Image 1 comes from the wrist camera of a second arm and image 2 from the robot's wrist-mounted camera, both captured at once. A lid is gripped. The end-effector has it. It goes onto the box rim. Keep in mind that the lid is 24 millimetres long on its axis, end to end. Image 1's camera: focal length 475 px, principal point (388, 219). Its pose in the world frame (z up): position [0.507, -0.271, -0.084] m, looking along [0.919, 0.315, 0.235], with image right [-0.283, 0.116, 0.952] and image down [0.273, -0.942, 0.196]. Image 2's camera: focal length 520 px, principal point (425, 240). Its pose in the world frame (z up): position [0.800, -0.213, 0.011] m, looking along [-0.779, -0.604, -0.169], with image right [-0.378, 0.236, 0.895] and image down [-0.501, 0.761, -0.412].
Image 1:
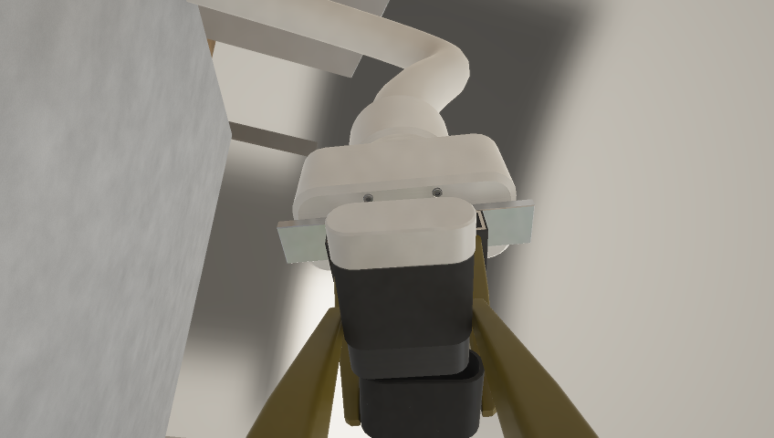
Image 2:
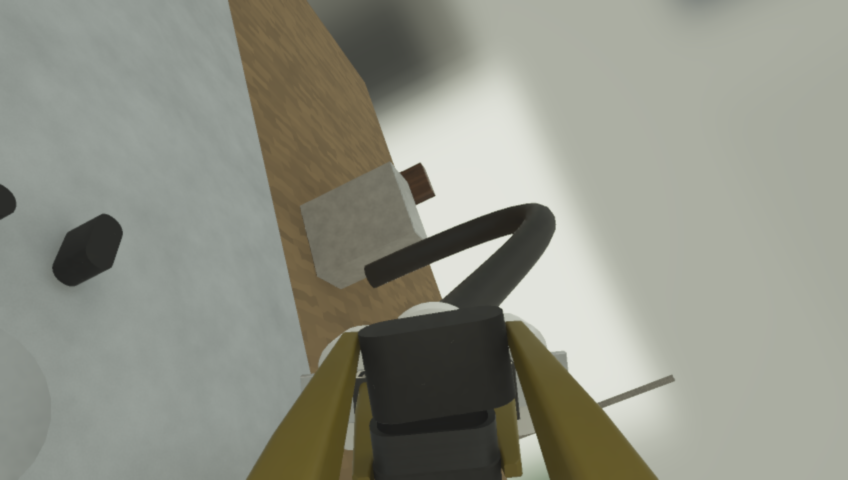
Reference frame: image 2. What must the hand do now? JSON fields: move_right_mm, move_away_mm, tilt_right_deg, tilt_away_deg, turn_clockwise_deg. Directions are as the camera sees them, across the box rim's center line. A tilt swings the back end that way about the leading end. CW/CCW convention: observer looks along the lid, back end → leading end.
{"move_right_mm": -3.7, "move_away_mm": 3.4, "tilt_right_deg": 4, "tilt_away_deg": -9, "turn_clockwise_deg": 0}
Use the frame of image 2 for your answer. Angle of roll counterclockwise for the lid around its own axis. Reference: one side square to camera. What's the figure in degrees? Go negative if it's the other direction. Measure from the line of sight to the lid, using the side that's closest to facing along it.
-2
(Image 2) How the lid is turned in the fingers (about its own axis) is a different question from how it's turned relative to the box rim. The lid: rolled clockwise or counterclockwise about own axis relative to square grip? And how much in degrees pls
0°
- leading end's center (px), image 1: (421, 363)
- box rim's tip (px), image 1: (409, 358)
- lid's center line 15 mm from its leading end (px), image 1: (420, 398)
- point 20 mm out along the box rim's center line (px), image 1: (412, 399)
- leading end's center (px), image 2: (443, 403)
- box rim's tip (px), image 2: (432, 418)
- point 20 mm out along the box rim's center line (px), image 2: (425, 355)
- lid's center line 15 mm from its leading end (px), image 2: (435, 352)
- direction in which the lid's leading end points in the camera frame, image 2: [0.16, 0.98, 0.08]
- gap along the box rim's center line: 6.4 mm
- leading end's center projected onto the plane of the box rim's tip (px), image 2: (445, 423)
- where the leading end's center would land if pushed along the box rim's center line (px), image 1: (420, 349)
